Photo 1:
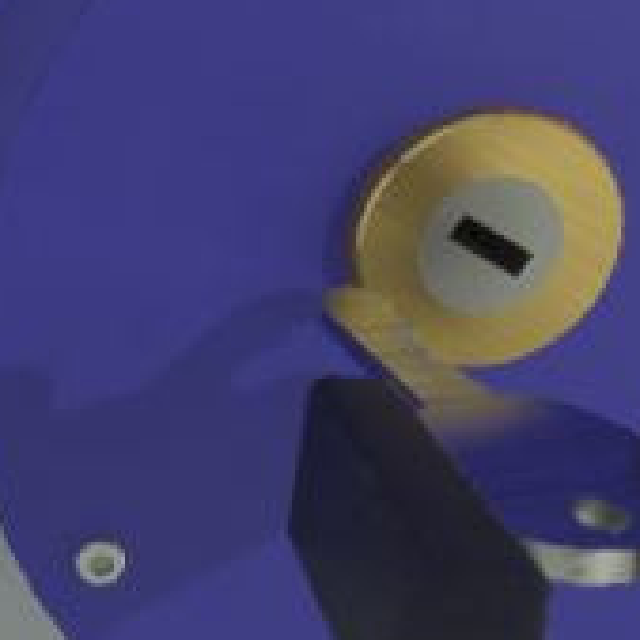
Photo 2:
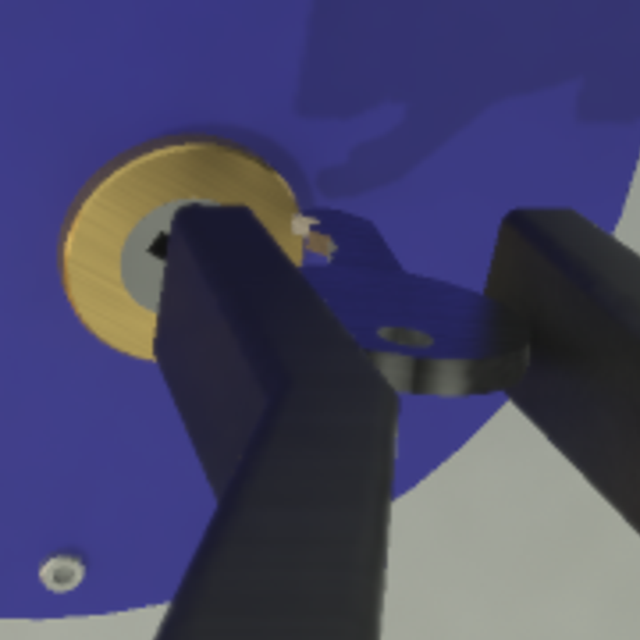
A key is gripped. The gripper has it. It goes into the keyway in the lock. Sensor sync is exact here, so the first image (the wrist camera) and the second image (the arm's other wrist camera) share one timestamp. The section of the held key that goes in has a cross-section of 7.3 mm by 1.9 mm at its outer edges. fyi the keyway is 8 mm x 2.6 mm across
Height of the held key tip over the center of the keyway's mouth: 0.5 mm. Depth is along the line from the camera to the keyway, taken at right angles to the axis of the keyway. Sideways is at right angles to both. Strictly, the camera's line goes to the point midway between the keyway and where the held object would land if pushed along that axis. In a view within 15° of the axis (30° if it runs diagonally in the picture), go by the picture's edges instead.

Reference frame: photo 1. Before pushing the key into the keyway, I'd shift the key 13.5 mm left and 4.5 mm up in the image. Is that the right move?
Not yet. That move goes the wrong way. Tilt the key's rear end 13° left and 7° up in the image, pivoting on its leading end. Roll it 28° clockwise, as seen from its rear end. Move the key 13.5 mm right and 4.5 mm up in the image. Then guide it straight in.
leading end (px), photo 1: (339, 296)
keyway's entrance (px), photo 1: (490, 245)
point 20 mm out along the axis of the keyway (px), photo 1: (591, 331)
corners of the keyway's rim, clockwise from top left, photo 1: (464, 213), (534, 254), (516, 278), (446, 237)
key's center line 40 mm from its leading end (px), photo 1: (633, 566)
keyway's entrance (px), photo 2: (185, 258)
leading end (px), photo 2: (325, 217)
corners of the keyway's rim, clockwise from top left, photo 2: (161, 230), (225, 265), (209, 285), (145, 251)
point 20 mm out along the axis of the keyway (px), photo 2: (253, 359)
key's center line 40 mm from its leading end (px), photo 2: (414, 375)
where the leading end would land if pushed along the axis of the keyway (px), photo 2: (323, 215)
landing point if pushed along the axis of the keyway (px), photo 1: (337, 294)
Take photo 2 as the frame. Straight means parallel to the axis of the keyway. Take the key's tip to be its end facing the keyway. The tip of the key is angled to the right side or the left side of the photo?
It is angled to the right side.
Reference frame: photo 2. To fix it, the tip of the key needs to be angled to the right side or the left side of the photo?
It needs to be angled to the left side.
